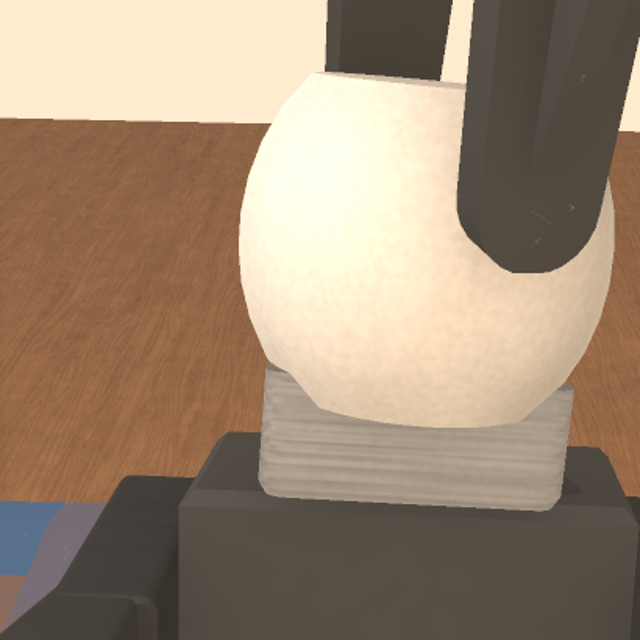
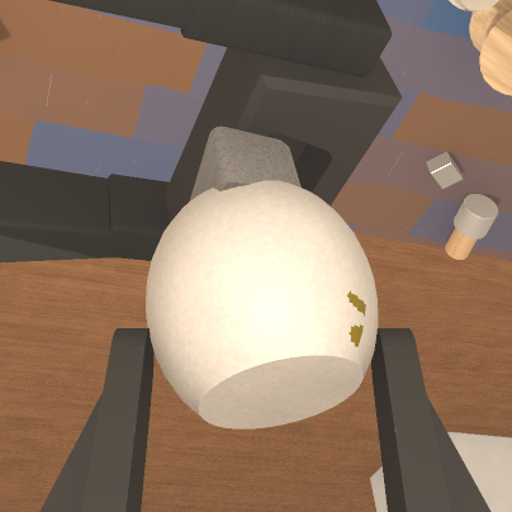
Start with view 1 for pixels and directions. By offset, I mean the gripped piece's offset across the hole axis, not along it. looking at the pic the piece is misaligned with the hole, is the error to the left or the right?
to the left
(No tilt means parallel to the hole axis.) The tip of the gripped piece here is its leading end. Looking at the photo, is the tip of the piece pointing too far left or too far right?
It's pointing too far left.
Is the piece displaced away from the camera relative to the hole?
No
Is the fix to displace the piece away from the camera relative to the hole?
Yes
